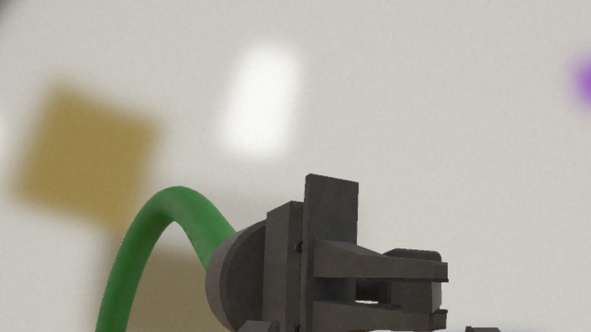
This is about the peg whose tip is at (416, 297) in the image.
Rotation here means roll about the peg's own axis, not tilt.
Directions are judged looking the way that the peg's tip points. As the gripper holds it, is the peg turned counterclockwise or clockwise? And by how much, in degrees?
clockwise, 2.5°
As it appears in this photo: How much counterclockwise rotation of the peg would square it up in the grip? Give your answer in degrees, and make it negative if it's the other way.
-2.5
